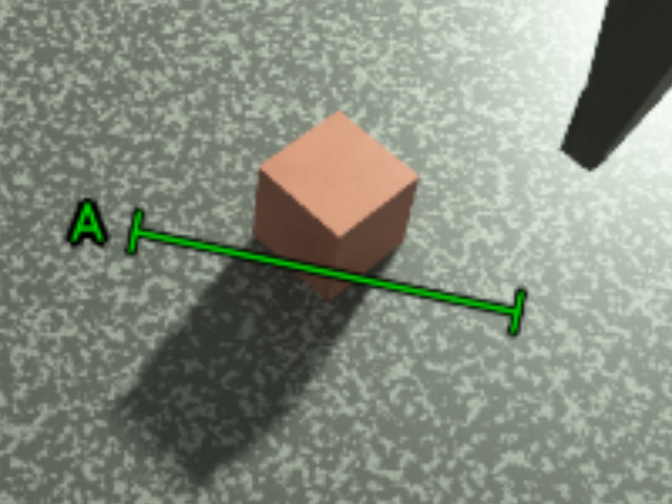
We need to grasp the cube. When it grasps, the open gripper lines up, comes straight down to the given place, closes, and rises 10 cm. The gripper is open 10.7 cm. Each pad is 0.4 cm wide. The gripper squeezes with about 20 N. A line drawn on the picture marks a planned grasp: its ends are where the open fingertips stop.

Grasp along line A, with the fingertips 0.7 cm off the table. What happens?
A finger catches its edge, and pushes it aside.
